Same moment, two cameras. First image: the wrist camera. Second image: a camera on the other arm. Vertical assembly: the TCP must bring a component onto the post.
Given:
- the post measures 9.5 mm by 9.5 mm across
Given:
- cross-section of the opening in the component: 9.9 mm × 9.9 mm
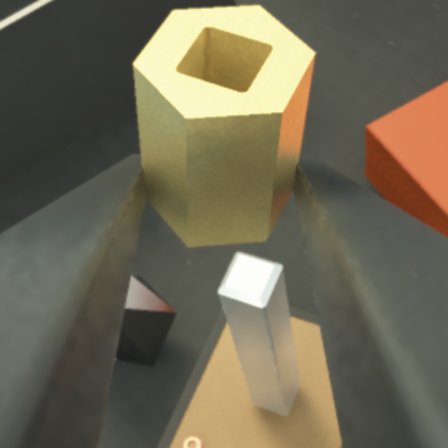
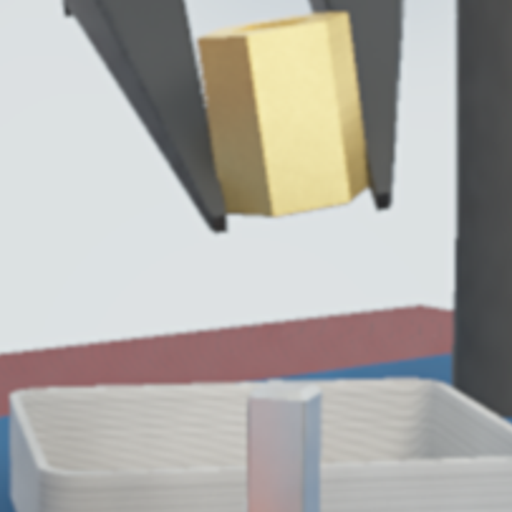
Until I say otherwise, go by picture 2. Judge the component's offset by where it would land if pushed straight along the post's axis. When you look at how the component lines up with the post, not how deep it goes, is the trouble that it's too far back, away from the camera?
Yes

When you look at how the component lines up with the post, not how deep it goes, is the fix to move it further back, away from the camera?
No

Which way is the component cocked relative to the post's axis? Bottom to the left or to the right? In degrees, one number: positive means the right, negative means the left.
9

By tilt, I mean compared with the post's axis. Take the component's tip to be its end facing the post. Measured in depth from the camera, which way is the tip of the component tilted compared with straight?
Away from the camera

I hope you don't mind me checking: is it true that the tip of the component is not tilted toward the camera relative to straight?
Yes

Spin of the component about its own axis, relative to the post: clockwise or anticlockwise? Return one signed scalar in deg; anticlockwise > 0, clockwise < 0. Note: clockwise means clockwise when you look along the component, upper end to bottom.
0

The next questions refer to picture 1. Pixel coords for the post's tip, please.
(249, 275)

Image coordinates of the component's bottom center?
(219, 192)

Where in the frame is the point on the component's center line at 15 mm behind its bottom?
(222, 123)

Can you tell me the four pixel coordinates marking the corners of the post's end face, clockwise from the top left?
(238, 252), (277, 264), (261, 300), (221, 287)

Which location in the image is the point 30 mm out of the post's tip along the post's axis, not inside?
(227, 179)

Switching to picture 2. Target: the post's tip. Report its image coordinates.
(285, 385)

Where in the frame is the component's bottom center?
(297, 201)

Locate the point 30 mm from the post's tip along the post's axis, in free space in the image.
(288, 190)

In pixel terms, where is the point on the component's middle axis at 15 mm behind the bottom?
(283, 103)

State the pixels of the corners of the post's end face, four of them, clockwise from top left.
(253, 387), (269, 379), (317, 382), (302, 391)

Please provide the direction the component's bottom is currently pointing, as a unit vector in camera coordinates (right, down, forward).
[0.15, 0.95, 0.27]

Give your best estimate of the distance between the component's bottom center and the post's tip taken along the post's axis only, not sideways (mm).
28.3 mm

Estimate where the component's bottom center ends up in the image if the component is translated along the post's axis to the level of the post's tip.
(294, 384)

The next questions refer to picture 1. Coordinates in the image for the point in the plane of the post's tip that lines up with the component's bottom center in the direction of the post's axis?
(241, 280)
